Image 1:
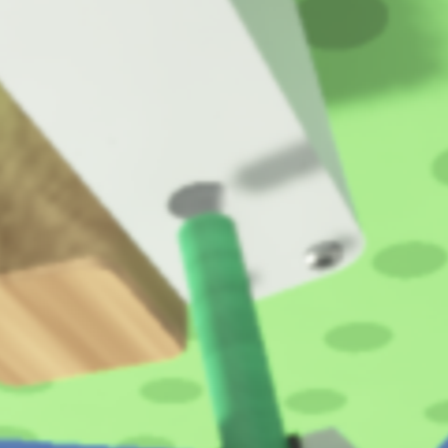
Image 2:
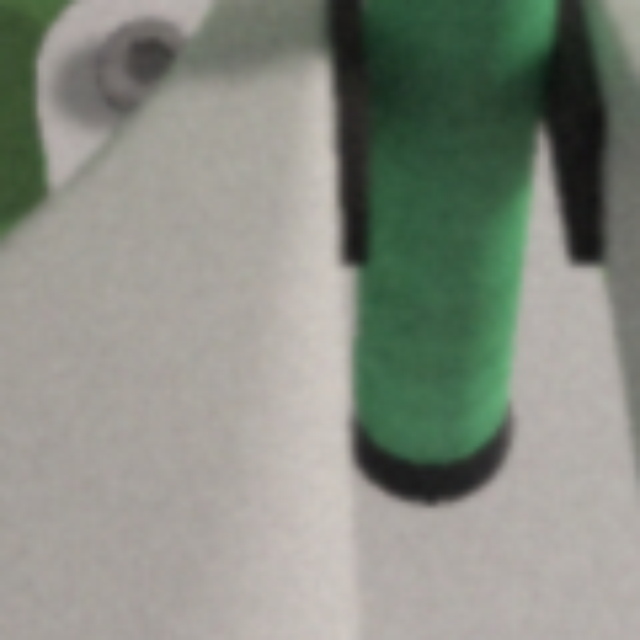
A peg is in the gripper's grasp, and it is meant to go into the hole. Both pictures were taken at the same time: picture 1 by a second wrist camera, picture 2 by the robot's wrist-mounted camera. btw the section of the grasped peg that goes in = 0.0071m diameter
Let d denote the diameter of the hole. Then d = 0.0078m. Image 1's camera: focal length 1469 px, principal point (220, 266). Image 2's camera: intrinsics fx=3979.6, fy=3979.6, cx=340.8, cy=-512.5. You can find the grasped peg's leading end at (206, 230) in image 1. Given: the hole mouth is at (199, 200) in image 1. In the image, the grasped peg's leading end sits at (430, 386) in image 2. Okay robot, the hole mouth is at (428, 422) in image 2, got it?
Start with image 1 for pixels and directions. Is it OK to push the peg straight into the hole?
Yes. It's lined up and straight, so guide it straight in.
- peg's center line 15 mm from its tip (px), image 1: (231, 341)
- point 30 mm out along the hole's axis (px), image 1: (249, 426)
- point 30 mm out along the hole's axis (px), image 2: (450, 138)
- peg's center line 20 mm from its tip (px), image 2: (444, 198)
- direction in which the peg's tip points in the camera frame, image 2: [-0.01, 0.57, 0.82]
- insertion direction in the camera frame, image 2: [-0.01, 0.57, 0.82]
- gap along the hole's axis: 4.4 mm
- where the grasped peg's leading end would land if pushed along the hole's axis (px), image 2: (427, 423)
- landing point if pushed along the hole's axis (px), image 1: (199, 200)
